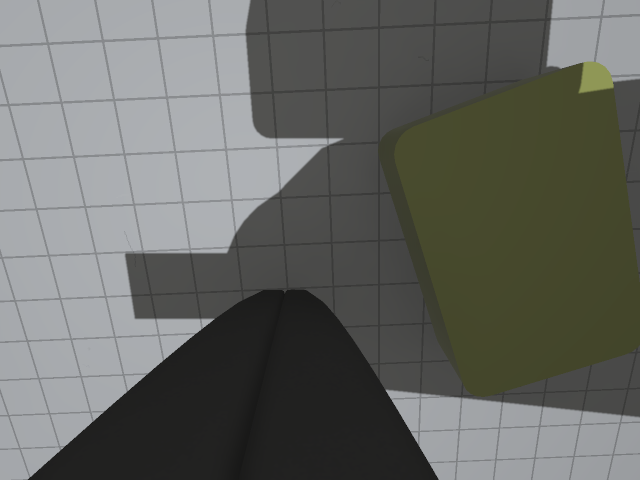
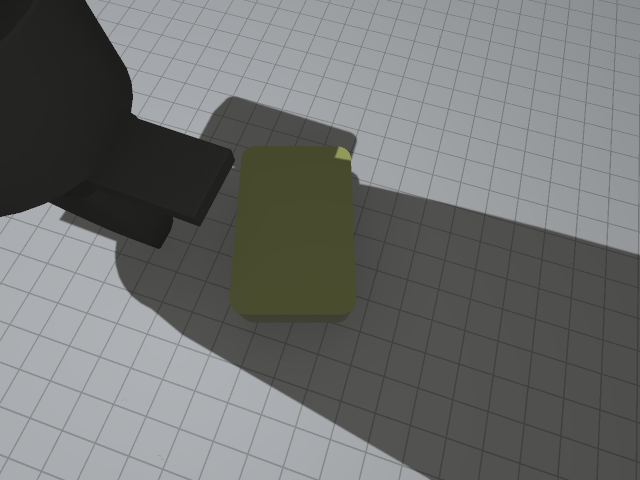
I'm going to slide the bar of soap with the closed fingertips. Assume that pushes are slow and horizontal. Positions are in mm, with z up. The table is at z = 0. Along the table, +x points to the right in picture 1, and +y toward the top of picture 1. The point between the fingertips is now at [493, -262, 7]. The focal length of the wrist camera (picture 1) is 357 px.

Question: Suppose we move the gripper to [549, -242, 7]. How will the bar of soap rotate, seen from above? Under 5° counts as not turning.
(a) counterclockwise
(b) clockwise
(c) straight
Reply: c

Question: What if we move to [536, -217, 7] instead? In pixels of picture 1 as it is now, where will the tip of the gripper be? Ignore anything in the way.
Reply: [430, 159]
